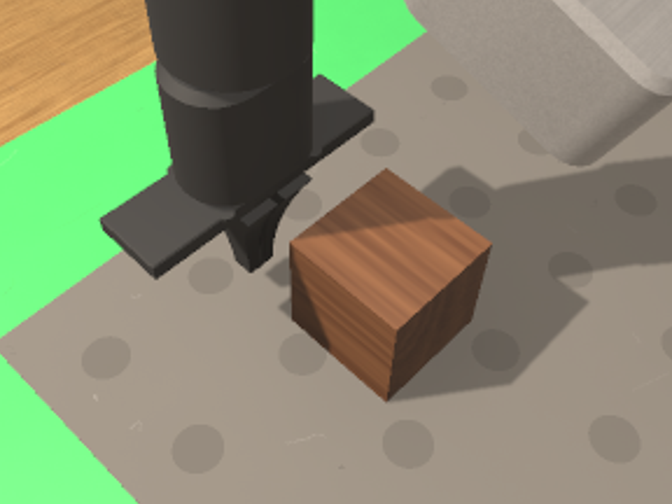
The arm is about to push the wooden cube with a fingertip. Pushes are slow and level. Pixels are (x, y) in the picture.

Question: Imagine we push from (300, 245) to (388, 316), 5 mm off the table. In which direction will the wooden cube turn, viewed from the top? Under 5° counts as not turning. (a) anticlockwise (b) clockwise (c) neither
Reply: c

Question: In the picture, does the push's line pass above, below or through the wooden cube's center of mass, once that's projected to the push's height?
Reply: Through it

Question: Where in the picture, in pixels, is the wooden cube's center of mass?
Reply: (386, 283)

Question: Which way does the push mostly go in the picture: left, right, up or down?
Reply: right
